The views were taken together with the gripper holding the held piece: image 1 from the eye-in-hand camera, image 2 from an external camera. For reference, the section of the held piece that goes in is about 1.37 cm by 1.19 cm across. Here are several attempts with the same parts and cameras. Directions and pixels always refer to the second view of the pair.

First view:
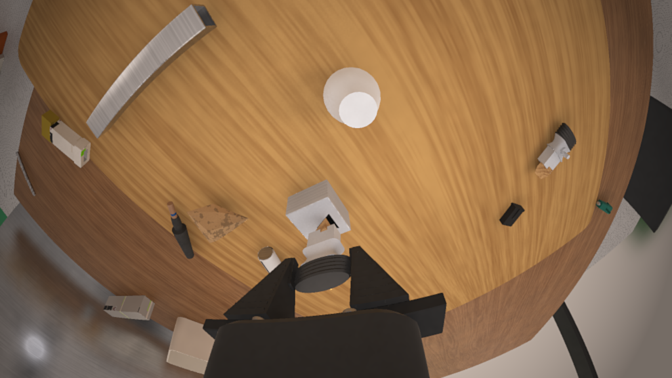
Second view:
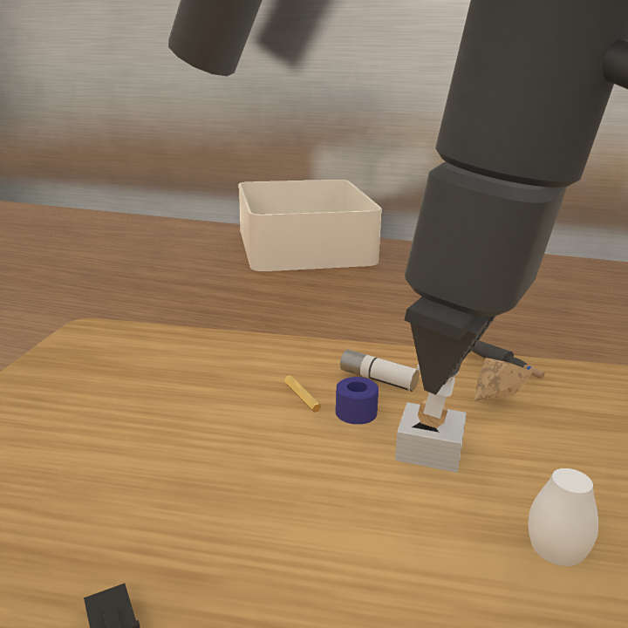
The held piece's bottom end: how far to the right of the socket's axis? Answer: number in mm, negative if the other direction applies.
1.4
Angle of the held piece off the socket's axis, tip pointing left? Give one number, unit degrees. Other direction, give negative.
9
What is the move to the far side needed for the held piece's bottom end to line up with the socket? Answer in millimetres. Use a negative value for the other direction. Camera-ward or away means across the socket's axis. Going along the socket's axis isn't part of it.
-1.3
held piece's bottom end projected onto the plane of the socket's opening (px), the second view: (429, 424)

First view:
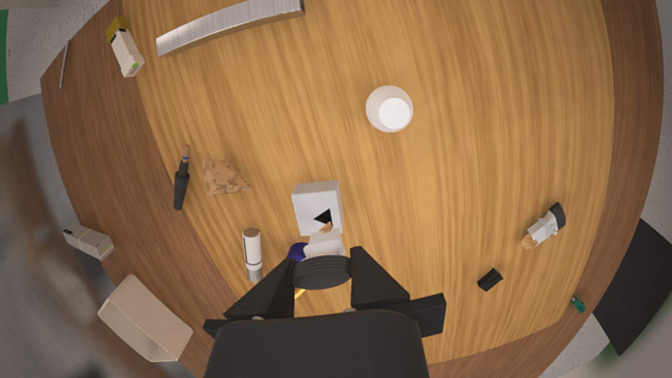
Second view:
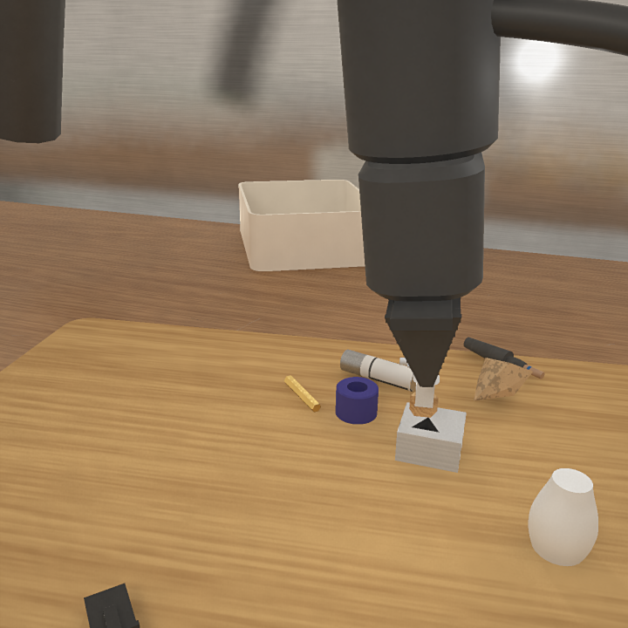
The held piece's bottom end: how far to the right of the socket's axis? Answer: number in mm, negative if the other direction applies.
-2.4
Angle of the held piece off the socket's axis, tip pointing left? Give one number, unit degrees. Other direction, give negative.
0
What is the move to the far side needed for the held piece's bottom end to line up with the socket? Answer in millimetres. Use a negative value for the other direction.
2.2
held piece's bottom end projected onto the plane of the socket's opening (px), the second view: (421, 427)
